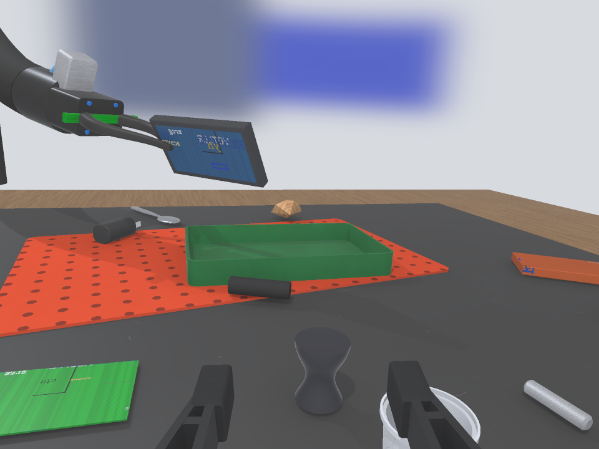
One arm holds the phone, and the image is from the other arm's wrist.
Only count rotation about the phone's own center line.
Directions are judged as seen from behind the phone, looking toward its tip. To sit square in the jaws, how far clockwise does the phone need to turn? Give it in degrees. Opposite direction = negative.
-31
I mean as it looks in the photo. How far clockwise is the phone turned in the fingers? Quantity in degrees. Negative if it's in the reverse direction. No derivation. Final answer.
-31
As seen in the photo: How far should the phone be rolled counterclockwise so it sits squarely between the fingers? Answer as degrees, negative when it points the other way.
-31
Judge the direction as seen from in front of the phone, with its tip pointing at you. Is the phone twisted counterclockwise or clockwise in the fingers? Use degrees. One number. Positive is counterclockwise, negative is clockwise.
31
